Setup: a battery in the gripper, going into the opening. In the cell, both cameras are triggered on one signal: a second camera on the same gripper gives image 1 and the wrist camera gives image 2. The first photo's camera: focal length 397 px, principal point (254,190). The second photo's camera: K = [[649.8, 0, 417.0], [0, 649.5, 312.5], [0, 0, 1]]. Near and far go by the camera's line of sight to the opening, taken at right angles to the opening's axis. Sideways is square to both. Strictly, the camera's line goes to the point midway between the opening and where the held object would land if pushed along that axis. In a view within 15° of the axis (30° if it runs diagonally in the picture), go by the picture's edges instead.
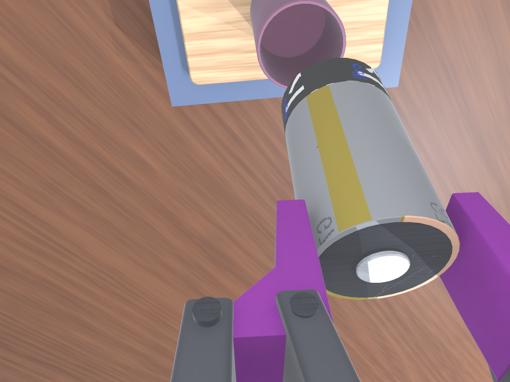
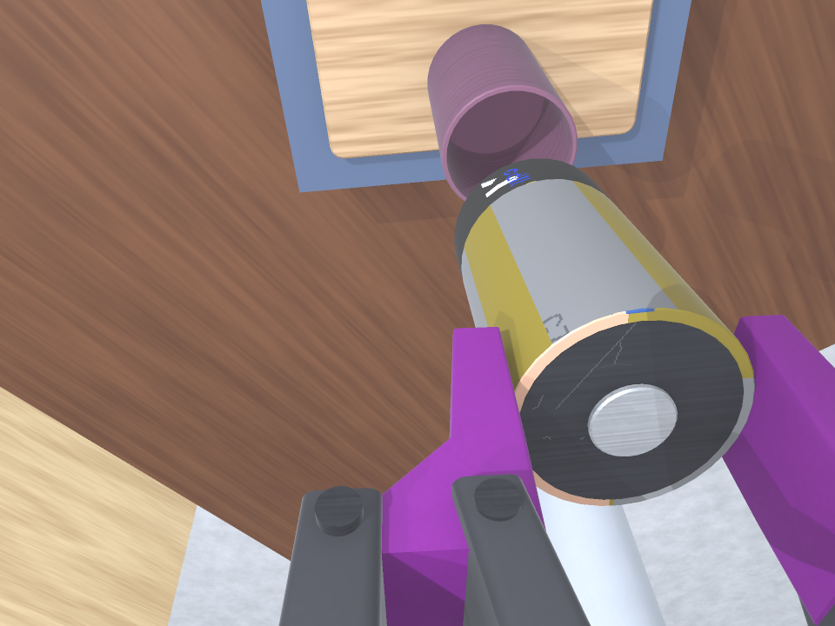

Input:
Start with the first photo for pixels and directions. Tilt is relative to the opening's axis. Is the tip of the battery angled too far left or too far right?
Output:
Too far right
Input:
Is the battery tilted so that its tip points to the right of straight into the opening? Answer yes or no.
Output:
yes
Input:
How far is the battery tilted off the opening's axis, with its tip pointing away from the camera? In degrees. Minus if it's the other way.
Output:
-7
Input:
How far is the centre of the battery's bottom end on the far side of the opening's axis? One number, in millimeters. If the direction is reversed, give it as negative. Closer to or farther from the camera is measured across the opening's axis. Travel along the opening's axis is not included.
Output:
+4
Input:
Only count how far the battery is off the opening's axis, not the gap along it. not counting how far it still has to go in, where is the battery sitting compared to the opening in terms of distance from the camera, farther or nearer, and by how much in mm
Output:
farther, 4 mm
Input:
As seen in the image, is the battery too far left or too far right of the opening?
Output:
Too far right
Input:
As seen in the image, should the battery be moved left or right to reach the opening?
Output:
Left
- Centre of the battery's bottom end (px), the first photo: (331,104)
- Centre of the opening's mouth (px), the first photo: (301,48)
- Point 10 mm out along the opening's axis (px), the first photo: (305,57)
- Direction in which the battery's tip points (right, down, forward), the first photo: [-0.05, -0.73, 0.68]
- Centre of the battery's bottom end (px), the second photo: (531,234)
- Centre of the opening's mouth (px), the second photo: (509,153)
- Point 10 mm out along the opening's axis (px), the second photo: (516,170)
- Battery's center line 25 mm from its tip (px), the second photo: (560,289)
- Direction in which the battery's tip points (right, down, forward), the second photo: [-0.06, -0.50, 0.86]
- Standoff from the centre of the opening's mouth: 45 mm
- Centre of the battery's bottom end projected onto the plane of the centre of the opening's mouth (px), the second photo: (498,144)
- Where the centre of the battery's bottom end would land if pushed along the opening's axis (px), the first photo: (309,54)
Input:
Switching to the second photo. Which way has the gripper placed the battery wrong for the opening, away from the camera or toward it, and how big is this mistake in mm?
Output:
Toward the camera, 4 mm.
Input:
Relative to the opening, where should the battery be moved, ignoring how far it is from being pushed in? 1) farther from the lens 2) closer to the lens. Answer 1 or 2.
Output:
1
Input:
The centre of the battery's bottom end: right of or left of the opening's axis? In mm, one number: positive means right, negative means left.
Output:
-2
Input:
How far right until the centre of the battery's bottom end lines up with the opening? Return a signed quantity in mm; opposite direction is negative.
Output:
+2
